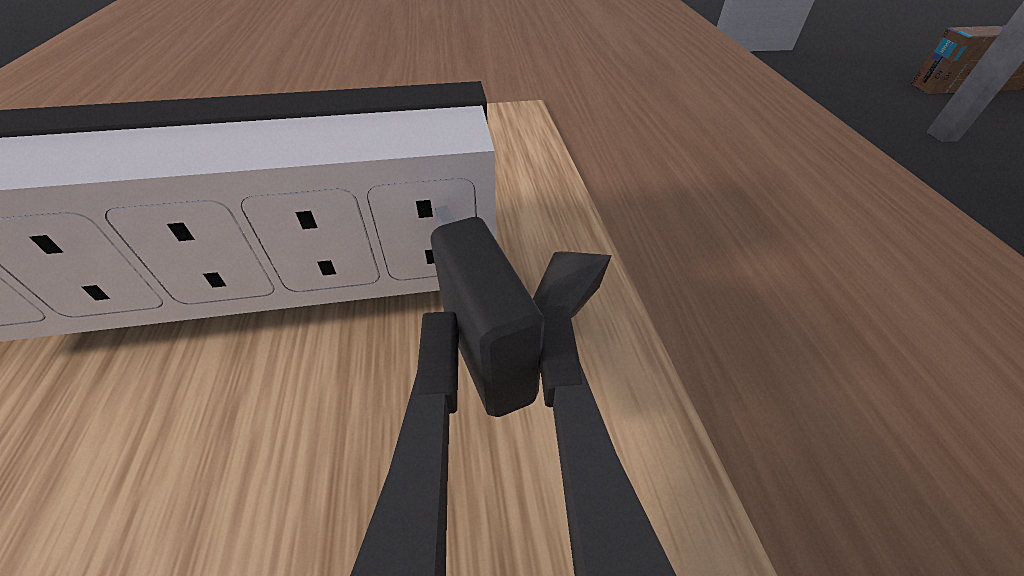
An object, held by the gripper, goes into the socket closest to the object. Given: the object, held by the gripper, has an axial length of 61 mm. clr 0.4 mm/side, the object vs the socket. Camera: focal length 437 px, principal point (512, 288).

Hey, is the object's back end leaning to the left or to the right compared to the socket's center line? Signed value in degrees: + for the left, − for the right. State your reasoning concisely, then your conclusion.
Tip at (445, 237)
50 mm back along its center line: (499, 344)
If it were straight, that would be at (457, 354)
The difference has a component of 43.2 px to the right
At about 3.56 px/mm, that's 43.2 / 3.56 = 12.1 mm
Its back end leans asin(12.1 / 50) = 14° that way, so its tip points to the left
Answer: -14
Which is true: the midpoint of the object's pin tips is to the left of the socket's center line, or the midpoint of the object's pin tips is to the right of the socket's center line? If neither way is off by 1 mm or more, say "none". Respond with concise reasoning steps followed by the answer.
Tip at (445, 237), socket at (428, 234)
Gap along the axis ≈ 2.8 mm
Pushed straight in, it lands at (444, 232)
Its miss has a component of 16.1 px to the right
Scale that way ≈ 2.83 px/mm
Offset = 16.1 / 2.83 = 5.7 mm
Answer: Right
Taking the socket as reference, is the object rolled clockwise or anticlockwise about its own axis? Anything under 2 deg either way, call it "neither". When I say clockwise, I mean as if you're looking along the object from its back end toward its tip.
neither
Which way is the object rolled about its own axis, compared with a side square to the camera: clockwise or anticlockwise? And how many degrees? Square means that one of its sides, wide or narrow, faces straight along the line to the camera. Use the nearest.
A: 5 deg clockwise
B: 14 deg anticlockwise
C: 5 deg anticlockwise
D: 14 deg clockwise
D
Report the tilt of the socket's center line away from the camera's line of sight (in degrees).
40 deg
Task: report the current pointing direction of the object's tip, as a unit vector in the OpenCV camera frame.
[-0.40, -0.68, 0.62]
